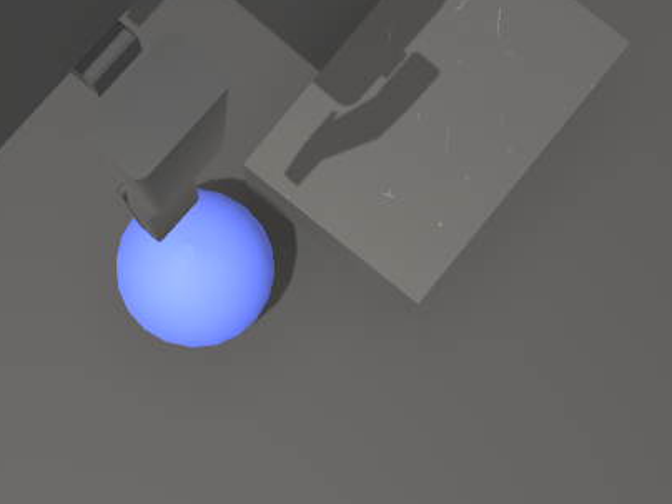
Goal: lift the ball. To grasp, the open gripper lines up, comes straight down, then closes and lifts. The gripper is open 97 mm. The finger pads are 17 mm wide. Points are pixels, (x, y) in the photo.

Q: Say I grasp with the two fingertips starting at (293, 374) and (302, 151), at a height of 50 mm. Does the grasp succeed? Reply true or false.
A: false
